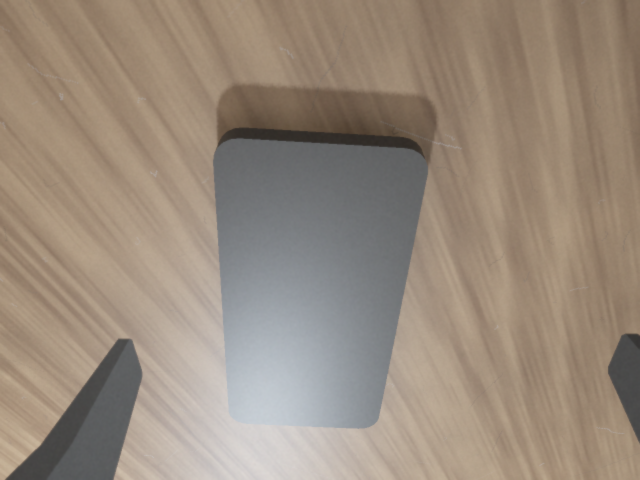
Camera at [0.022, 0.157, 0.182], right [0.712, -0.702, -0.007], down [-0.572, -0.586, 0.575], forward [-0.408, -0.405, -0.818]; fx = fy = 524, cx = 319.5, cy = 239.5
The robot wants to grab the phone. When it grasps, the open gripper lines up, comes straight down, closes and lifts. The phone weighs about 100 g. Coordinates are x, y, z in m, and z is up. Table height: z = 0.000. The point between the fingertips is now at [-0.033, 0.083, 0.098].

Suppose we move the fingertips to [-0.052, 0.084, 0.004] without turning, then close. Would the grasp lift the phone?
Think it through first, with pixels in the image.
Open fingertips: [178, 198] and [459, 194]
Their height above the table: 0.004 m
Way in: clear.
The fingers overlap it by 0.006 m from their tips.
Width at the pads: 0.079 m
Once gripped, the pads press on it about 5° from head-on.
Weight: about 100 g
Center of mass: [311, 305], 0.057 m horizontally from the middle of where it's gripped
The pads can hold that.
Answer: Yes.

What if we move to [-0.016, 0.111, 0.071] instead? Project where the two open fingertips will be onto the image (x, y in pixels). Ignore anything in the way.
[114, 180] and [580, 173]

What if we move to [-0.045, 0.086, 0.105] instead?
[90, 398] and [576, 394]
